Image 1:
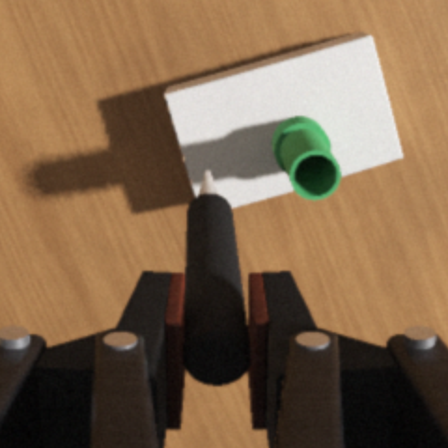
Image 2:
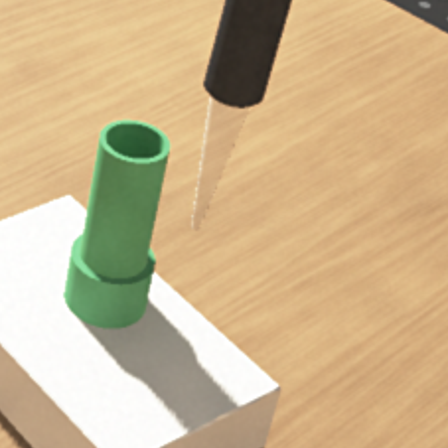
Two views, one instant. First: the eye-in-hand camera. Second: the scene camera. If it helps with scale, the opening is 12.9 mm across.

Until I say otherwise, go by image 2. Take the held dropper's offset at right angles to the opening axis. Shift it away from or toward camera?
Away
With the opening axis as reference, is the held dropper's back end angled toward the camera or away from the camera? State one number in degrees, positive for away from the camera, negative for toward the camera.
+3
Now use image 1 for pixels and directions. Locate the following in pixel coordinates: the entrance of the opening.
(315, 175)
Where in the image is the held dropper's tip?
(207, 173)
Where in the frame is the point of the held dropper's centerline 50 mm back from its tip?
(211, 241)
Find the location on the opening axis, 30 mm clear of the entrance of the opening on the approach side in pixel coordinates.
(330, 204)
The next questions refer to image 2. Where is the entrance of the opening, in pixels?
(134, 140)
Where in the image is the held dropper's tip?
(195, 228)
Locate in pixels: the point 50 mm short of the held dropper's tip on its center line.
(255, 9)
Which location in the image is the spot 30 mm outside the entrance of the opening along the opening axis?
(157, 23)
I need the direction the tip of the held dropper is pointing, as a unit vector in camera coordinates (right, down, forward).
[-0.13, 0.86, 0.50]
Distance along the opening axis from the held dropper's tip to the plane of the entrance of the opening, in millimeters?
2.2 mm
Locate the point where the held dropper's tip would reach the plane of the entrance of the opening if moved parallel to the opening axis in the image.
(193, 236)
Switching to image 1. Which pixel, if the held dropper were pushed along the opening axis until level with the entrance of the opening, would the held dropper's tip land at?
(207, 171)
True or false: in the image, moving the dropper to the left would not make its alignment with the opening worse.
False
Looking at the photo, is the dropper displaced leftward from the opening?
Yes
